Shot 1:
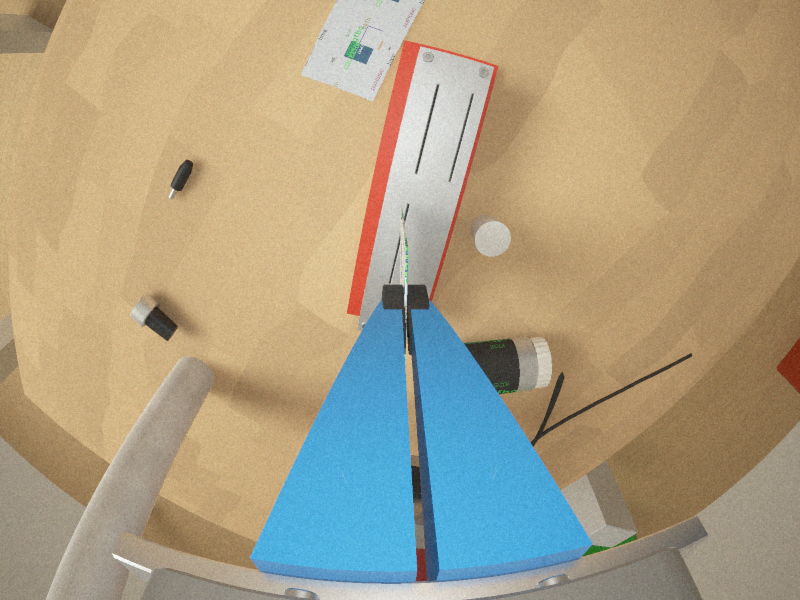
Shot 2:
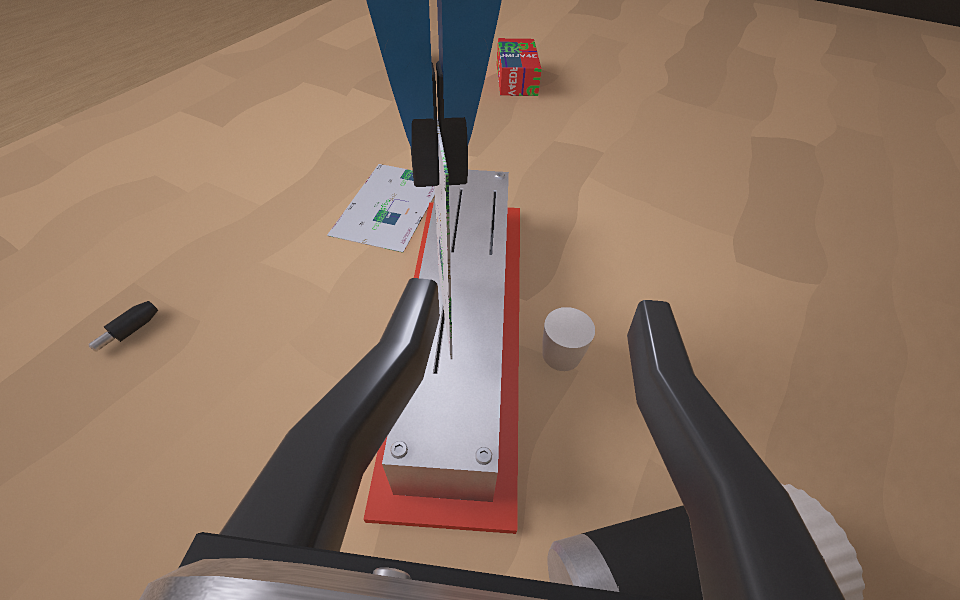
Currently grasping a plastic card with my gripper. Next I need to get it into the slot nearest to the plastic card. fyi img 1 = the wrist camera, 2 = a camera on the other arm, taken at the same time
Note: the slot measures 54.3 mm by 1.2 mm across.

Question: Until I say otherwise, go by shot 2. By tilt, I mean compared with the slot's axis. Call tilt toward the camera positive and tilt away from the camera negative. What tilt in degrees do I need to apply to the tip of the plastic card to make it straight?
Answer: -4°

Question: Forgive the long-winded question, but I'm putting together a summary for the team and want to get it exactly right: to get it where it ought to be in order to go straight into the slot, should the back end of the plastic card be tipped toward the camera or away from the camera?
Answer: Toward

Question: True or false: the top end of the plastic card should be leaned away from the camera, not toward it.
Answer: False

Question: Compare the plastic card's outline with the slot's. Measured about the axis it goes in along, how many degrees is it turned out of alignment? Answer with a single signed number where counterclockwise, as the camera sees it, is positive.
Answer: +12 degrees

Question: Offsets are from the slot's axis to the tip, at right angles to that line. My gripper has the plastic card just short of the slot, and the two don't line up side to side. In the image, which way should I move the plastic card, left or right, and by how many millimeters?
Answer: Left, 1.3 mm
